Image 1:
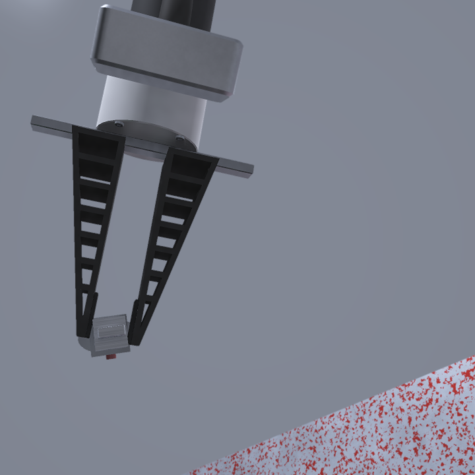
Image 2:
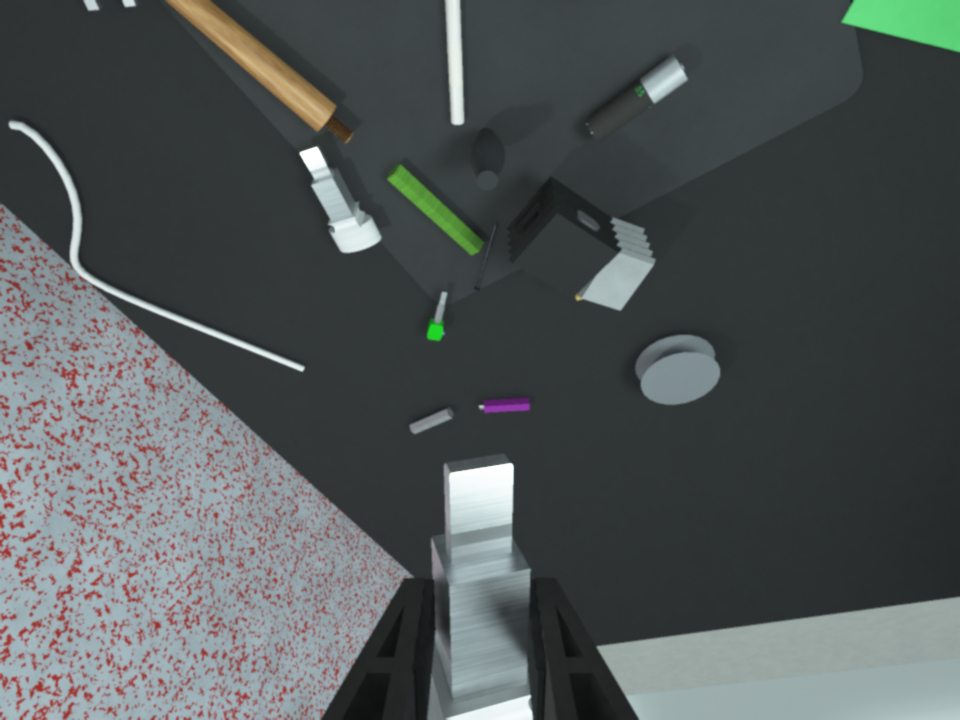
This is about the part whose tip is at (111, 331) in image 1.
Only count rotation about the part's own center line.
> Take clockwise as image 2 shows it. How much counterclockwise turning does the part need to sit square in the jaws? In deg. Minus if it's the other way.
-17
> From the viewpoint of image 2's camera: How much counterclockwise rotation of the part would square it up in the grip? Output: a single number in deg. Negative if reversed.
-17
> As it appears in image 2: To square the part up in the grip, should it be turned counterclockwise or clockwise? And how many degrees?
17° clockwise
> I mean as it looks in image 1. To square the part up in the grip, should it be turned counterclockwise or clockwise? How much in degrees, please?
17° clockwise
